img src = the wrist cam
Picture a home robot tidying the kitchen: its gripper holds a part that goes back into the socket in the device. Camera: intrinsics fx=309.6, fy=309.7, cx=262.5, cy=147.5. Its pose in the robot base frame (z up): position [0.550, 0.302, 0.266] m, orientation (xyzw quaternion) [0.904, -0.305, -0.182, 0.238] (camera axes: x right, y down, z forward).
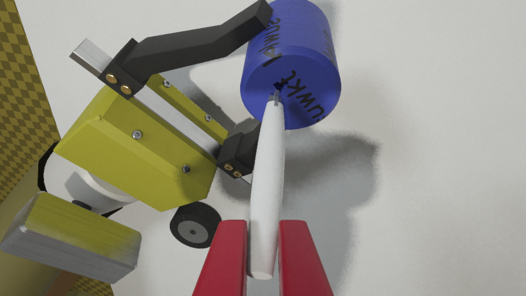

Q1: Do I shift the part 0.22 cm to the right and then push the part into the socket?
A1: Not yet. Twist the part 40° clockwise, as seen from its back end. Then make that move, and slide it straight in.
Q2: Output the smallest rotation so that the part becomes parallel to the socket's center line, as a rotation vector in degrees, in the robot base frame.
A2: [1, 1, 0]
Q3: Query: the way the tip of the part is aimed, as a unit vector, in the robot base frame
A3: [0.07, 0.23, -0.97]
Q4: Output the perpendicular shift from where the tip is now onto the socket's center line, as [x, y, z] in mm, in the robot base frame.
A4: [1.6, -1.4, -0.3]
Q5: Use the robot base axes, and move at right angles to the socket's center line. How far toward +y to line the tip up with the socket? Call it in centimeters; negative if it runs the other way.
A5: -0.14
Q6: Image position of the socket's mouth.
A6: (282, 85)
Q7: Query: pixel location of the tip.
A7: (275, 94)
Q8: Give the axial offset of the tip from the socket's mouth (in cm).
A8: 0.53
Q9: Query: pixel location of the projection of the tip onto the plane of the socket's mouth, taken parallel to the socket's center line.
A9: (276, 85)
